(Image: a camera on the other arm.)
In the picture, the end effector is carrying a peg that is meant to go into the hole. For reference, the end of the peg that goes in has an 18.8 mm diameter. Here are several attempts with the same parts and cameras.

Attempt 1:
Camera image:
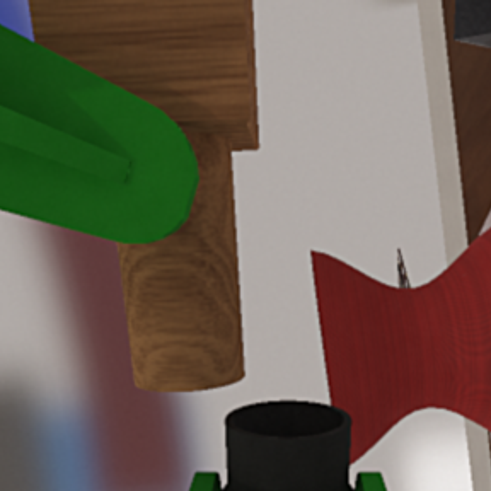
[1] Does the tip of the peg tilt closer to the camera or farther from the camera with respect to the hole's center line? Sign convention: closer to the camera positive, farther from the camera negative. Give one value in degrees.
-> 0
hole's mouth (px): [288, 417]
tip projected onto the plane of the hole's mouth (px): [193, 418]
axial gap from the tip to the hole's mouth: 7.3 mm

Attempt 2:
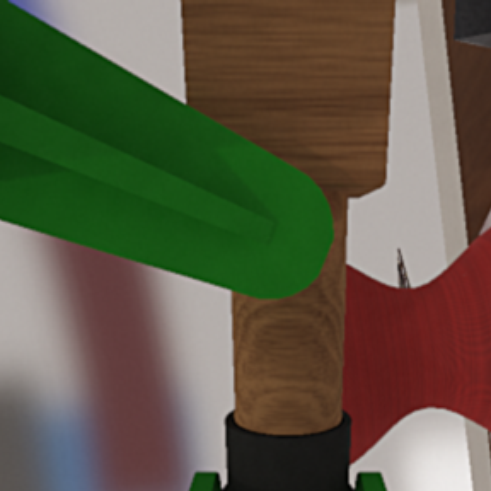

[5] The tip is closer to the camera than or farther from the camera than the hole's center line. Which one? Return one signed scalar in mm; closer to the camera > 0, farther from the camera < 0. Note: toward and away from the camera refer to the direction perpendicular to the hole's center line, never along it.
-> 0.0

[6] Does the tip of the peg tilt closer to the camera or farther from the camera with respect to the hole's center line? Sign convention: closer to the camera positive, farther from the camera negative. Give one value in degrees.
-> 0
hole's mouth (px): [288, 417]
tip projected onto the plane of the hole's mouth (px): [288, 417]
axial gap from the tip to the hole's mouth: 0.2 mm

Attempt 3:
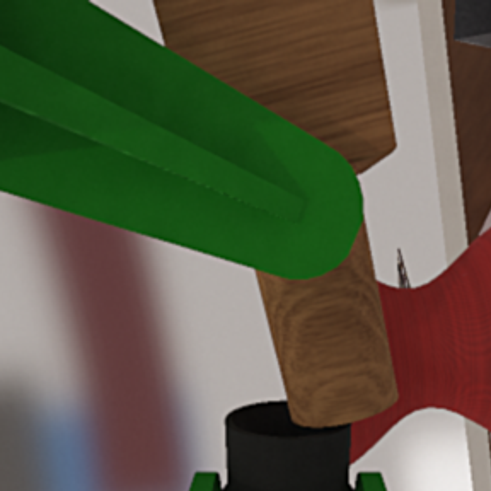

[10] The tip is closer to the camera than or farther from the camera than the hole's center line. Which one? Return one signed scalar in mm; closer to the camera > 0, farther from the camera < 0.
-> 0.0
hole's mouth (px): [288, 417]
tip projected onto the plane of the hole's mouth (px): [343, 418]
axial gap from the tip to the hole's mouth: 2.4 mm

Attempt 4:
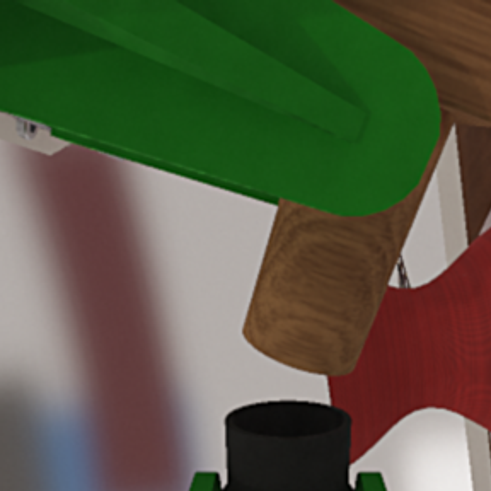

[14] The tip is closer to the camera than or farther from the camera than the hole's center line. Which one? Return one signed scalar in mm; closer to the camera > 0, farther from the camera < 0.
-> 5.8

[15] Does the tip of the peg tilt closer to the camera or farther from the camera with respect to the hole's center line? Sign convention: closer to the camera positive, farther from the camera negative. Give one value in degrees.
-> -10
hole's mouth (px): [288, 417]
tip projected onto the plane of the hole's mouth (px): [298, 428]
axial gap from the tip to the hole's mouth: 13.8 mm

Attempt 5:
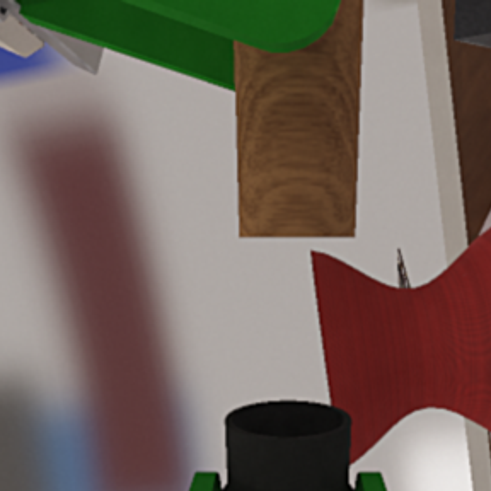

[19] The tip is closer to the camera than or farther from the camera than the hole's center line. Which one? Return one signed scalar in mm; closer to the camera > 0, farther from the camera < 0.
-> -1.4

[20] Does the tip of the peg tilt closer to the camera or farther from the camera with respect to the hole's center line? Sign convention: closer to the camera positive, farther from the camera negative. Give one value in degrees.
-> 1
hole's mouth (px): [288, 417]
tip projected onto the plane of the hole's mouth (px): [296, 415]
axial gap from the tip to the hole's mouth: 30.1 mm

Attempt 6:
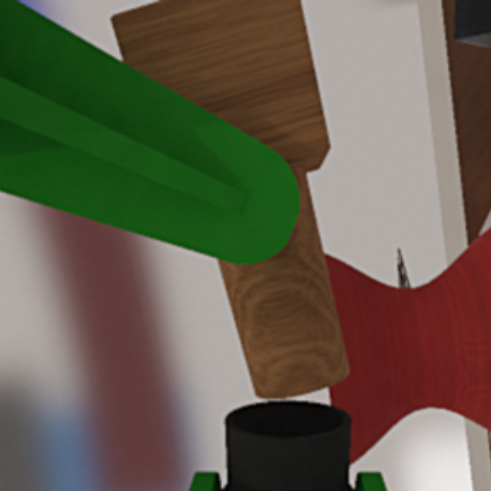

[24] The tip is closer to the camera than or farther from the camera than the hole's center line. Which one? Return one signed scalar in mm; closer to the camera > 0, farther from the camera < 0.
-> -10.8

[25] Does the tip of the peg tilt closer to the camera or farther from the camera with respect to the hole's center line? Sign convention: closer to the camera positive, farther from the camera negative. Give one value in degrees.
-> 0
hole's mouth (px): [288, 417]
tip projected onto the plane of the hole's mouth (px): [301, 400]
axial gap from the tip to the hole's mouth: 3.8 mm

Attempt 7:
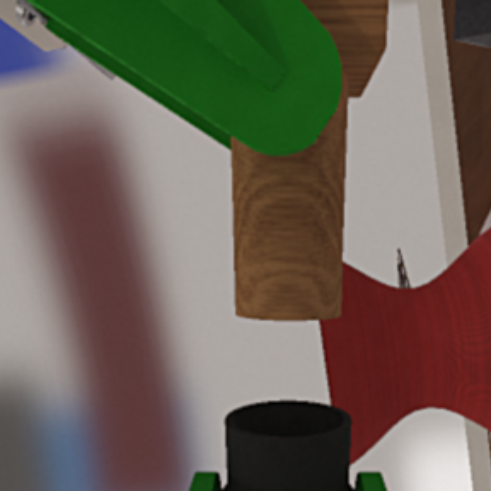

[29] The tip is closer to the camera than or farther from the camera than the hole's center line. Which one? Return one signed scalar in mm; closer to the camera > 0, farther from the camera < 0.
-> -6.6

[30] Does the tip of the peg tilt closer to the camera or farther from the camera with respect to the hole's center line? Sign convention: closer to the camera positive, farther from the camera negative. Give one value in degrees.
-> 1
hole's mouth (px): [288, 417]
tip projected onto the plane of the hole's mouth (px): [288, 406]
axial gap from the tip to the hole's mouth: 17.2 mm

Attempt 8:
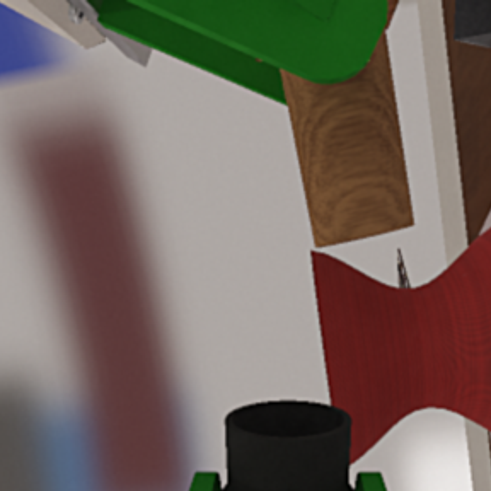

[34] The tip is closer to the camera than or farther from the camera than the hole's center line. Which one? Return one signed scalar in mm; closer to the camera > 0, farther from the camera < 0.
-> -17.7

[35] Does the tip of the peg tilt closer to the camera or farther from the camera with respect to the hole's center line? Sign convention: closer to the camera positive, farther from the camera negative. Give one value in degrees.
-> 3
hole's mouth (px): [288, 417]
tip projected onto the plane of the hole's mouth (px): [357, 392]
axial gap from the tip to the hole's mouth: 30.0 mm
